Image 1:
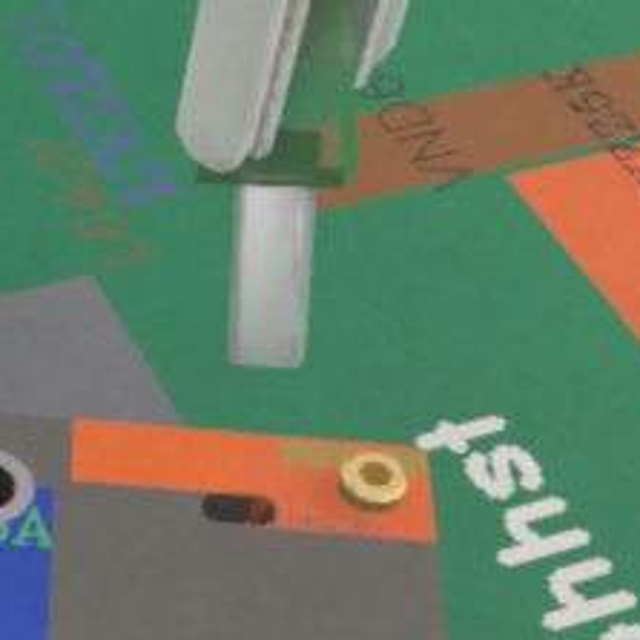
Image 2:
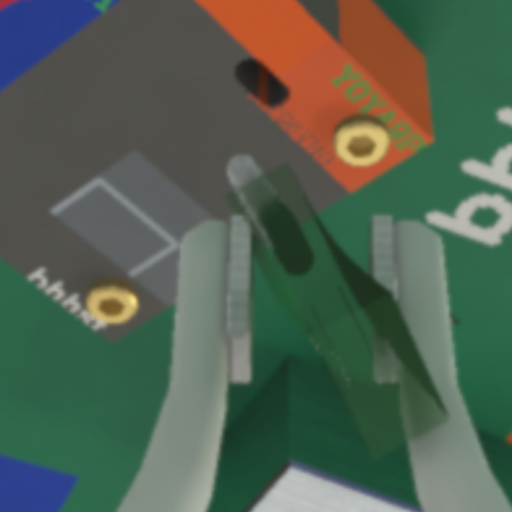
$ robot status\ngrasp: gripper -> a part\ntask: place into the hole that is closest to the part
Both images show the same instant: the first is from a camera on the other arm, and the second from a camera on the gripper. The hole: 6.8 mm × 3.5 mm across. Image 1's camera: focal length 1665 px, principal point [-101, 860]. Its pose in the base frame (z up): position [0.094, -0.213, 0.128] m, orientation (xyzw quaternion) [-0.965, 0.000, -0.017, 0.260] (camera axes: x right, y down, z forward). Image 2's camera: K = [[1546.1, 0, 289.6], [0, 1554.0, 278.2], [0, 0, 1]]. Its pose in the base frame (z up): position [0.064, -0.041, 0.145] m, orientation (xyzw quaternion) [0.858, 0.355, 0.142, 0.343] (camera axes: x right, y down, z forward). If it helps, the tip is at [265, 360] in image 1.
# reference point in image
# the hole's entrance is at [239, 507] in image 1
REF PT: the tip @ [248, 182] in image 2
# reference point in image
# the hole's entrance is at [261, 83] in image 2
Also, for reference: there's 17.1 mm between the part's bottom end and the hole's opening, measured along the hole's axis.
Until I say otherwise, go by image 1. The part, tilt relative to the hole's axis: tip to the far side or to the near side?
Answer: near side

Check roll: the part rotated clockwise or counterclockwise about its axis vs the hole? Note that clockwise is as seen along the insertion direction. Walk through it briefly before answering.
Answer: Across its tip, its midline runs from [228, 358] to [303, 363]
Matched to the hole, that would run from [227, 362] to [303, 359]
So it's rolled about 18° clockwise
Final answer: clockwise

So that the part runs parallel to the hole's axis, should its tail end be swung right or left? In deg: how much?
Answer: right, 13 degrees

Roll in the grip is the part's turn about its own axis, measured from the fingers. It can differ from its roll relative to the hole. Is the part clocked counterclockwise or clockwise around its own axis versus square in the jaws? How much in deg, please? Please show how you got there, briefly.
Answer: Across its tip, its midline runs from [228, 358] to [303, 363]
Square in the fingers, that would run from [235, 353] to [296, 368]
So it's rolled about 24° counterclockwise
Final answer: counterclockwise, 24 degrees
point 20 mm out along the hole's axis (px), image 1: [292, 334]
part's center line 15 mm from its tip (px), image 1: [277, 163]
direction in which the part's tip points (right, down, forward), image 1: [0.06, 0.82, 0.57]
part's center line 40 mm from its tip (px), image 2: [365, 353]
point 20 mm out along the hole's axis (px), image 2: [258, 211]
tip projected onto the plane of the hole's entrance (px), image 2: [251, 74]
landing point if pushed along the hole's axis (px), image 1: [222, 506]
